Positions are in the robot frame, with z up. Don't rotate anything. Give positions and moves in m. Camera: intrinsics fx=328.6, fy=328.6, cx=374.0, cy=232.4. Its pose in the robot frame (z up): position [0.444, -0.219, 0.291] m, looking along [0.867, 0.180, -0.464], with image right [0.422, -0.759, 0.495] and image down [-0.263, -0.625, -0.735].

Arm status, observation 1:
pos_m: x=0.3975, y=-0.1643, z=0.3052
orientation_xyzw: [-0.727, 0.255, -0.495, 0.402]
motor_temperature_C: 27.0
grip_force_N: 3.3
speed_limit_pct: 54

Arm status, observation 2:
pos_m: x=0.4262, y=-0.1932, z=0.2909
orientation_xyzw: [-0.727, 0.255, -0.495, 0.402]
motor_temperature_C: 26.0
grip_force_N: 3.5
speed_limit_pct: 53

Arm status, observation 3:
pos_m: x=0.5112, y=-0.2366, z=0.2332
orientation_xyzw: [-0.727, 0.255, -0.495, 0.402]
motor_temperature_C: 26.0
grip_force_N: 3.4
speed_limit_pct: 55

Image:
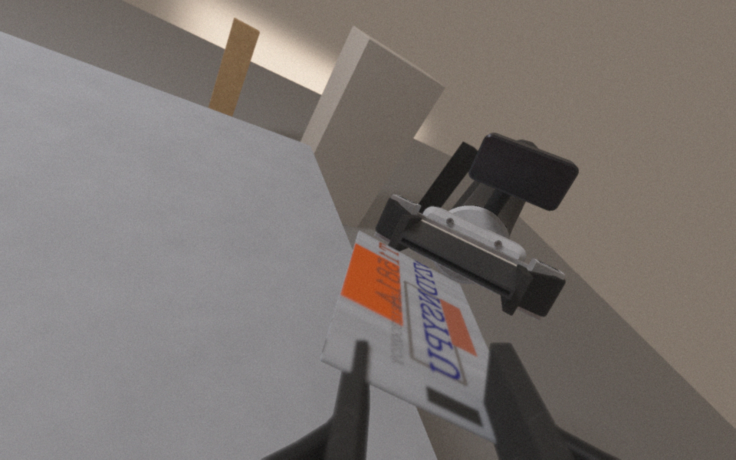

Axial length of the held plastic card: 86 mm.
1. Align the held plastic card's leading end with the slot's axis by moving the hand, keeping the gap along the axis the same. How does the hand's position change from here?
x=0.0002, y=-0.0172, z=0.0068
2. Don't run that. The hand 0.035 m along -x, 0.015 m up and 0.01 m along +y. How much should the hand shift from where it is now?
x=-0.0350, y=0.0100, z=0.0150
